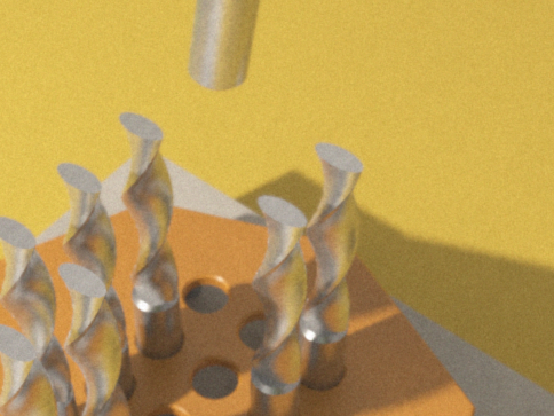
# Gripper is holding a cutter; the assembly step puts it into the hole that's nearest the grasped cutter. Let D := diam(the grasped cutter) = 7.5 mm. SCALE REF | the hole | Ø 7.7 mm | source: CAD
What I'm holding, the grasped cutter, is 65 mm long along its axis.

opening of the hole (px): [215, 377]
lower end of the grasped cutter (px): [216, 75]
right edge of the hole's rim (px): [239, 376]
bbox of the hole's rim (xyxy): [191, 357, 239, 397]
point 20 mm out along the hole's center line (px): [213, 302]
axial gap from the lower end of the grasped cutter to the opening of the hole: 61.5 mm
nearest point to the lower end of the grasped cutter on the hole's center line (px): [207, 96]
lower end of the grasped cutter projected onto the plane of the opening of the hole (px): [222, 358]
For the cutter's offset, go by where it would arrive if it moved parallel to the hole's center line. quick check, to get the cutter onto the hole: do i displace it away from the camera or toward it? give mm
toward the camera, 3.7 mm
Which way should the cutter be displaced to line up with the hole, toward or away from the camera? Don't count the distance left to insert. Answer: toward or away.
toward
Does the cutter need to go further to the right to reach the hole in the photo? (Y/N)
N
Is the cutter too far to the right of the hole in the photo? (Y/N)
Y
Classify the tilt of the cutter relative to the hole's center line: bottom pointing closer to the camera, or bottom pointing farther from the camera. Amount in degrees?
closer, 6 deg
